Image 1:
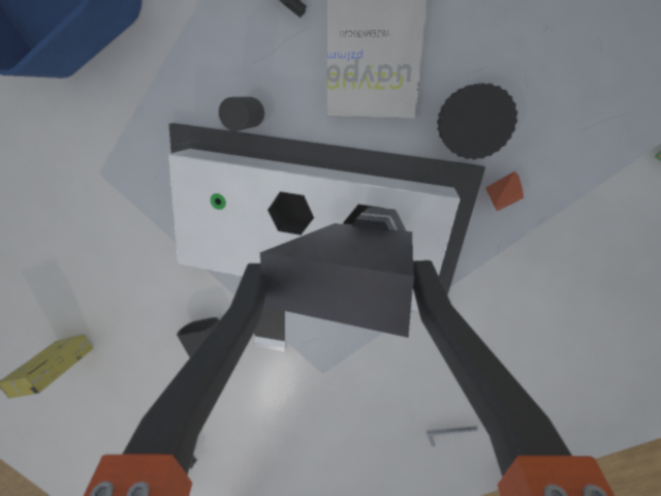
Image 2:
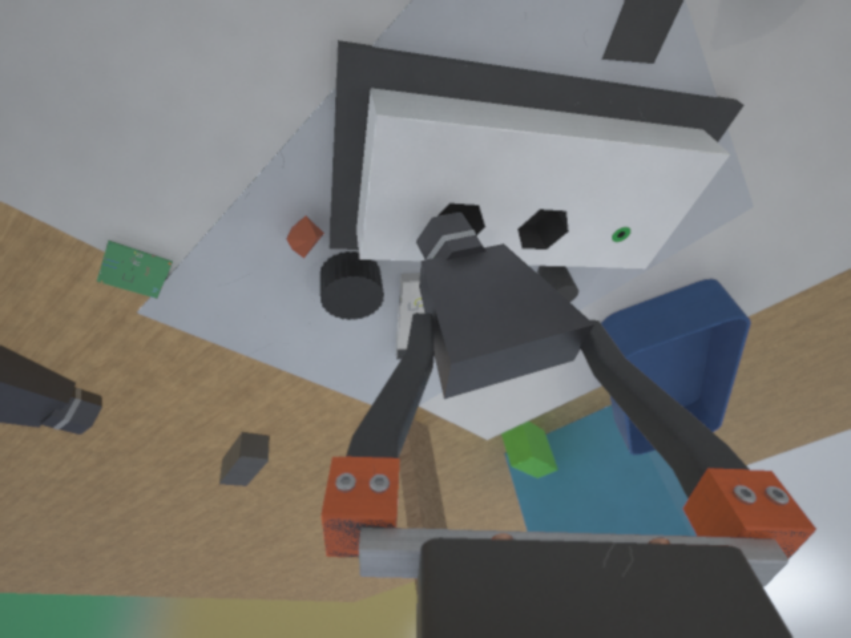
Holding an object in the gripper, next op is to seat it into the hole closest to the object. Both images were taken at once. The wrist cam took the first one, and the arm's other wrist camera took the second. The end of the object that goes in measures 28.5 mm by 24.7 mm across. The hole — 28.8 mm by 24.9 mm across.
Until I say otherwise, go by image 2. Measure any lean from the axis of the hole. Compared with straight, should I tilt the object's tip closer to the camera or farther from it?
Farther from the camera.

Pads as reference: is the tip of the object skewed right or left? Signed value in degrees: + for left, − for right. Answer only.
+20.9

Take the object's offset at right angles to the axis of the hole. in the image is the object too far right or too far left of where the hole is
too far left

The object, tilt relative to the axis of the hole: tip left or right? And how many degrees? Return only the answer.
left, 10.0 deg

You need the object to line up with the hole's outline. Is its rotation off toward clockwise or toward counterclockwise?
It's off toward counterclockwise.
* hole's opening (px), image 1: [367, 226]
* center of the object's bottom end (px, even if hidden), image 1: [381, 229]
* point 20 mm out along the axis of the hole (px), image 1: [364, 239]
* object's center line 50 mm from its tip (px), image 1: [353, 265]
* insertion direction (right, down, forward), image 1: [0.19, -0.40, 0.90]
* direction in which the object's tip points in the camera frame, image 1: [0.38, -0.36, 0.85]
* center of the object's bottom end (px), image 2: [443, 235]
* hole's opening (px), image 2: [457, 225]
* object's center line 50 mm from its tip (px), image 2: [488, 312]
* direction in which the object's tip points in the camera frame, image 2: [-0.34, -0.74, 0.58]
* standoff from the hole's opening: 5 mm
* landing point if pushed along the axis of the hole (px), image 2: [441, 228]
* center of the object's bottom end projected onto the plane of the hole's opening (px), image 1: [382, 226]
